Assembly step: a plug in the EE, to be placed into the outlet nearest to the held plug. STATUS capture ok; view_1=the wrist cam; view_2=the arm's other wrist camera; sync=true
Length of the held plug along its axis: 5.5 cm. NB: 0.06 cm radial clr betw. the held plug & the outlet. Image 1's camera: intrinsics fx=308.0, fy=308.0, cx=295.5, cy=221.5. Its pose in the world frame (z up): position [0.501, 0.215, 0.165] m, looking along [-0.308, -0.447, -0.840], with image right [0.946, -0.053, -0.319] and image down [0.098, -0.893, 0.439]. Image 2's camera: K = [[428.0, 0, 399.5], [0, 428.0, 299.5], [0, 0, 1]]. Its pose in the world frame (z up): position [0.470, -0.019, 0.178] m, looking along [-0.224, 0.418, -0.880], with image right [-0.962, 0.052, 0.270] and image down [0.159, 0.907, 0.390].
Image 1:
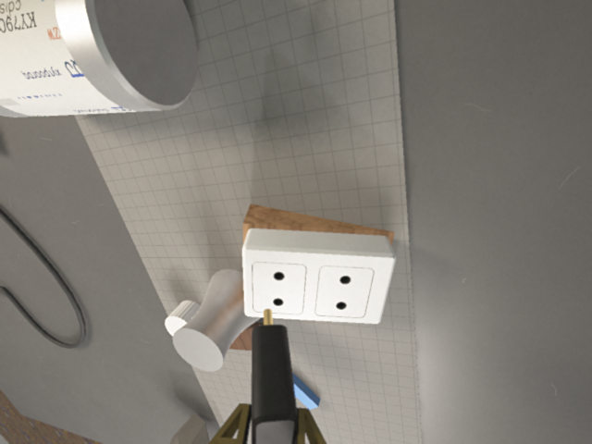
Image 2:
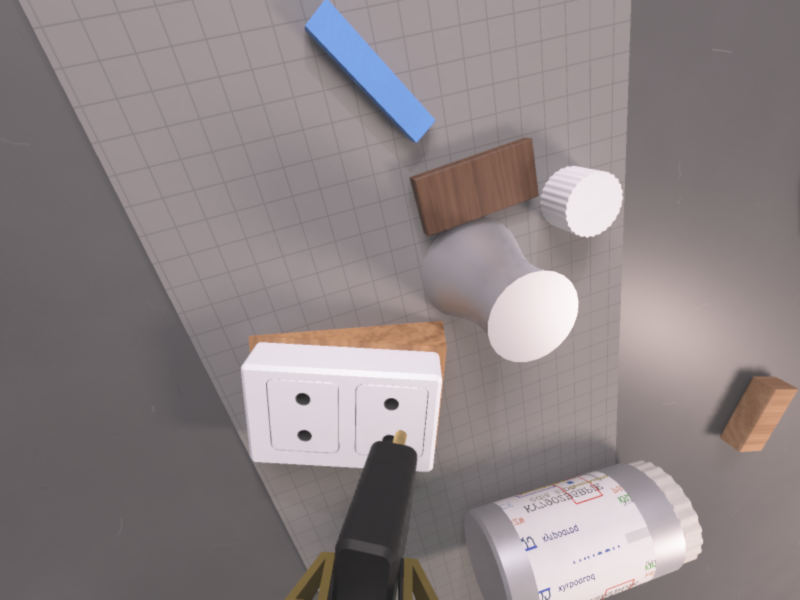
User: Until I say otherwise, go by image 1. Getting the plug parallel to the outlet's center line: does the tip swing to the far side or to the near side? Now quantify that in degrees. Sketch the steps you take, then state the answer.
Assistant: If it were straight, the plug would be seen about 47° from end-on
It's seen about 49° from end-on
Its rear end leans 49 - 47 = 2° to the far side, so its tip points to the near side
Answer: 2° to the far side
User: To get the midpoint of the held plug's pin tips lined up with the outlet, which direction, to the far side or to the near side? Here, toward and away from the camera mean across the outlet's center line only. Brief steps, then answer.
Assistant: Image 1: tip at (267, 323), outlet at (278, 289)
Image 2: tip at (399, 455), outlet at (390, 422)
Let g be the gap along the axis, d the offset away from image 1's camera, and s the offset to the right in image 1
s ≈ -3.8 mm
In image 1 it looks 17.6 mm out along the axis: 0.66 g + 0.75 d + 0.01 s = 17.6
In image 2 it looks 11.4 mm out along the axis: 0.63 g - 0.77 d - 0.06 s = 11.4
Solving: g = 22.4 mm, d = 3.8 mm
Answer: Near side
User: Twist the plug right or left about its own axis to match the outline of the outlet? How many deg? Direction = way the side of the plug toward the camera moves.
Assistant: 2° left
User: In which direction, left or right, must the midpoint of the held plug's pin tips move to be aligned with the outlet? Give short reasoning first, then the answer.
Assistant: Tip at (267, 323), outlet at (278, 289)
Gap along the axis ≈ 22.4 mm
Pushed straight in, it lands at (271, 293)
Its miss has a component of 6.7 px left
Scale that way ≈ 1.76 px/mm
Offset = 6.7 / 1.76 = 3.8 mm
Answer: Right
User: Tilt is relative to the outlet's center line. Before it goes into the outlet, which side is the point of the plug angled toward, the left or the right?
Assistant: It's angled toward the left.
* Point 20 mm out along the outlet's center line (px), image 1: (275, 315)
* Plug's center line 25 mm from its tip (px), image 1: (269, 369)
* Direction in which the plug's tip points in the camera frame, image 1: [-0.12, -0.52, 0.85]
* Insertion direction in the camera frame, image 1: [0.03, -0.48, 0.88]
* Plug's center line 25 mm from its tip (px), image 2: (385, 508)
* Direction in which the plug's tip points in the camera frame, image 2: [0.17, -0.34, 0.93]
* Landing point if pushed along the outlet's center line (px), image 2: (400, 416)
